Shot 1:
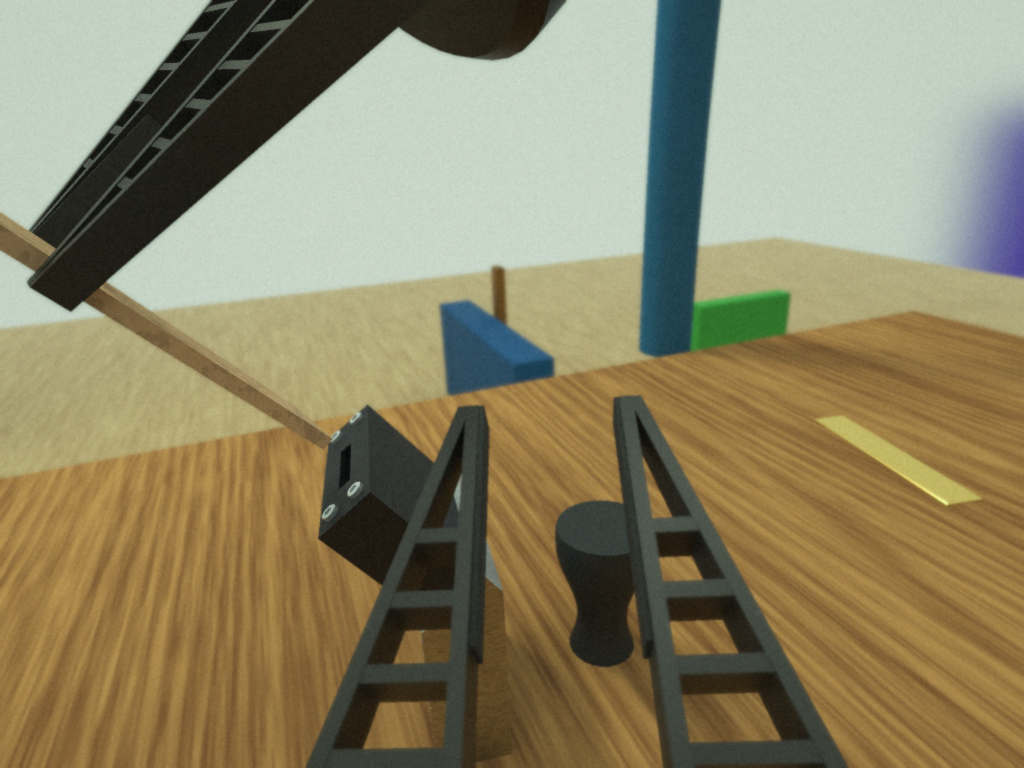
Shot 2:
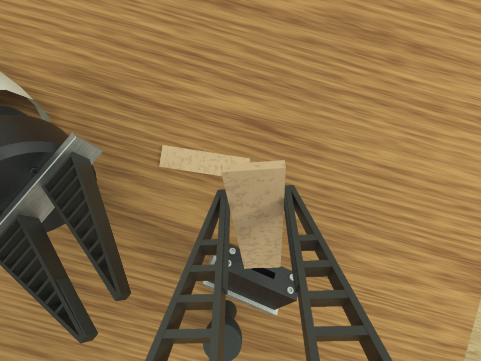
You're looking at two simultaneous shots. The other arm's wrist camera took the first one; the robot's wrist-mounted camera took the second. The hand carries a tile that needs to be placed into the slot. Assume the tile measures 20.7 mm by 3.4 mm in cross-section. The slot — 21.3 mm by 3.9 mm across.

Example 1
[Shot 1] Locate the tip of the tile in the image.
(310, 427)
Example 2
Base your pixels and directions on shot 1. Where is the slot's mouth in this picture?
(344, 465)
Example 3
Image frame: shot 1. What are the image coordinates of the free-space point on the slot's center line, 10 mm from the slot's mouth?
(316, 441)
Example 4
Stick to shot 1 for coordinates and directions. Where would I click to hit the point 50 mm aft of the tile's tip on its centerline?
(127, 311)
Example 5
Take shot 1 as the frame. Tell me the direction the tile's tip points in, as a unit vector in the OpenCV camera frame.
[0.48, 0.51, 0.71]
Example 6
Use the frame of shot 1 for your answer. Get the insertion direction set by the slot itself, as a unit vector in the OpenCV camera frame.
[0.63, 0.66, 0.41]
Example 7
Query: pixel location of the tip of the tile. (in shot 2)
(262, 265)
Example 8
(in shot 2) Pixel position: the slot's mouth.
(259, 269)
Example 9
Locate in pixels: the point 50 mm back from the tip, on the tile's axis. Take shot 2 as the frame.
(257, 219)
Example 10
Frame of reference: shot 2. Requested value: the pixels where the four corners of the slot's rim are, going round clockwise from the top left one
(244, 259), (275, 273), (274, 279), (242, 265)
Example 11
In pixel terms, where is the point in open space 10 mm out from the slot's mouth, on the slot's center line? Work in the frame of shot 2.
(264, 264)
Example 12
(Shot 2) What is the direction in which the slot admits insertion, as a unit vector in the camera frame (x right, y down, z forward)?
[-0.26, 0.56, 0.79]
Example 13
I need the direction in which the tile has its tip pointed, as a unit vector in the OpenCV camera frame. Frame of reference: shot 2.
[0.10, 0.64, 0.76]
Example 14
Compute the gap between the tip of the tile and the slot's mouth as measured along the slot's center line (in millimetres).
14 mm
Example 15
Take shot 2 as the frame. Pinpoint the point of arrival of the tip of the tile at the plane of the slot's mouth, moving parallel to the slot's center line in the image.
(254, 272)
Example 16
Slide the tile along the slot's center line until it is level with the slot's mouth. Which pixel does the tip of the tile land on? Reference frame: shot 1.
(352, 462)
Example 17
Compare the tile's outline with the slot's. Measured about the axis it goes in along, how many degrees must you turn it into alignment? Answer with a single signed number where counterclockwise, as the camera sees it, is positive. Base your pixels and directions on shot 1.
-18 degrees
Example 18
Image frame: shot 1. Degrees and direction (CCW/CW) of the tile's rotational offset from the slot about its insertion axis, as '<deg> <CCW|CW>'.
18 CCW
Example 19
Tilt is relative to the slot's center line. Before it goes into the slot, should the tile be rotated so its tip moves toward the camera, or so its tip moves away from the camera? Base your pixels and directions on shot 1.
It should be rotated so its tip moves toward the camera.
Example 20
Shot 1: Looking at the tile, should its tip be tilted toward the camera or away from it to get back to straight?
toward
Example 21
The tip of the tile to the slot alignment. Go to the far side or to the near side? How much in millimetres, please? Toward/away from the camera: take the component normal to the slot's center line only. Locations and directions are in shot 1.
Far side, 3 mm
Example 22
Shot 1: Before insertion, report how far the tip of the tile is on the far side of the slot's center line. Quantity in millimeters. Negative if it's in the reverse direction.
-3
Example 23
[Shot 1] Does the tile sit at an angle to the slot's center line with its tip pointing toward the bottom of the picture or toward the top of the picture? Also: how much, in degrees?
Up, 6 deg
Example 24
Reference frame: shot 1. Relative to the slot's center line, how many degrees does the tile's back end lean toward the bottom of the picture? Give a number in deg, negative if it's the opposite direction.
+6
